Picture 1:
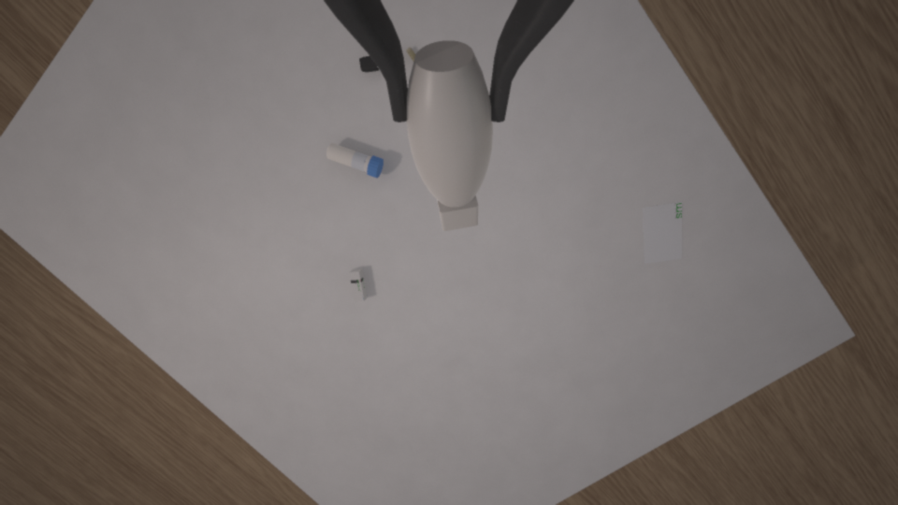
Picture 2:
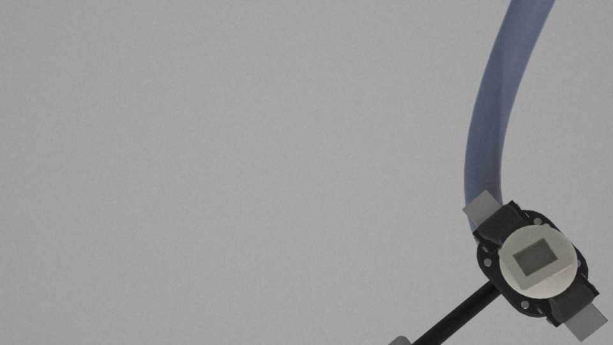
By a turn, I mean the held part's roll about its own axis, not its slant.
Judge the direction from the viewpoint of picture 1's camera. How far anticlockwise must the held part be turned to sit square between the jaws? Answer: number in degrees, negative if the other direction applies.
-9

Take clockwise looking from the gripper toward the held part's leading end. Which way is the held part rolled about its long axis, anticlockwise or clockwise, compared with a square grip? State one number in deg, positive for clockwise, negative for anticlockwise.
-9

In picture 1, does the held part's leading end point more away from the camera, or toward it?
away

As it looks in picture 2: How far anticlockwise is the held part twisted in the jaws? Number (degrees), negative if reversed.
-9
